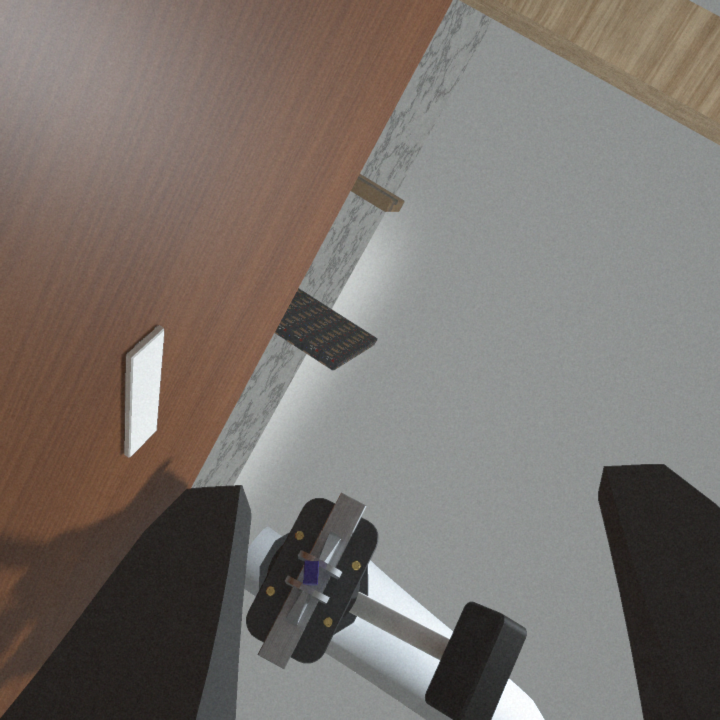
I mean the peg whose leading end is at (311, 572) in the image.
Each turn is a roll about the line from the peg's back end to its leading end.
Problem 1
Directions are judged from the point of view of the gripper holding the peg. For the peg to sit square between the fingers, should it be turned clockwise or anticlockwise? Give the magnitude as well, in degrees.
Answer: 24.6° anticlockwise

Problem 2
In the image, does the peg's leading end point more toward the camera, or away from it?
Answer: Toward

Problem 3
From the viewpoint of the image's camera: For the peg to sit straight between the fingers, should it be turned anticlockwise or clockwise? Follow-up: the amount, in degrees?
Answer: 24.6° clockwise

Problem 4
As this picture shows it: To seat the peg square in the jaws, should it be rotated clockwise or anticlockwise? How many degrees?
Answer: 24.6° clockwise

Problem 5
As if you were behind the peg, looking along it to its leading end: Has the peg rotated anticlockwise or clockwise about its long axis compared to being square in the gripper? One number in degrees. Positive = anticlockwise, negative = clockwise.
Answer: -24.6
